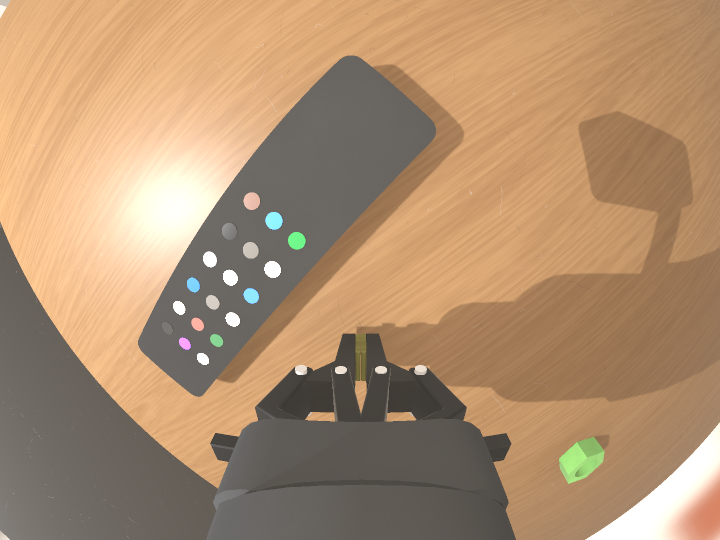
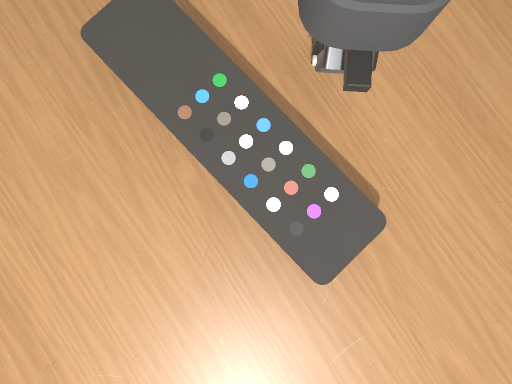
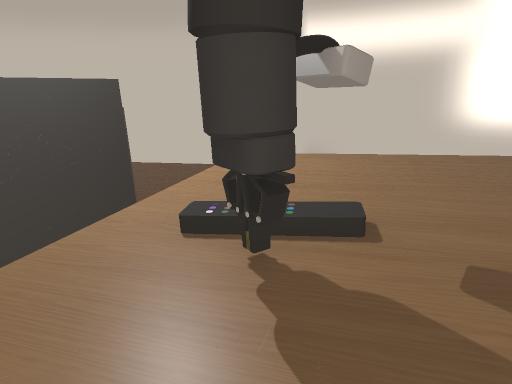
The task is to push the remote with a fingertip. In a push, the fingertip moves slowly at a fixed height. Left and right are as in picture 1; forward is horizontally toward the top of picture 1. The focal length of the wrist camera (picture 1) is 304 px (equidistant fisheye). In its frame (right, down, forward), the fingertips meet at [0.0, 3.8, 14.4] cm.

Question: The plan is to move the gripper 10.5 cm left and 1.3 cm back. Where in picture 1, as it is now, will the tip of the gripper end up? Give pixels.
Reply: [177, 356]

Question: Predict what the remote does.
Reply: It slides, and turns clockwise by about 15° (seen from above).

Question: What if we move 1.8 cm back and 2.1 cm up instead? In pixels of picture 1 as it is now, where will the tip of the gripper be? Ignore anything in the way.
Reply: [360, 404]

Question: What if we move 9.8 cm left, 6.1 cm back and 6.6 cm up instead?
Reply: [165, 500]

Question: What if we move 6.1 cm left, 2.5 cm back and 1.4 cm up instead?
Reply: [242, 399]

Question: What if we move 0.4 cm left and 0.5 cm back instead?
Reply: [352, 356]

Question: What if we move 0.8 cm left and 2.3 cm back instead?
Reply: [345, 384]
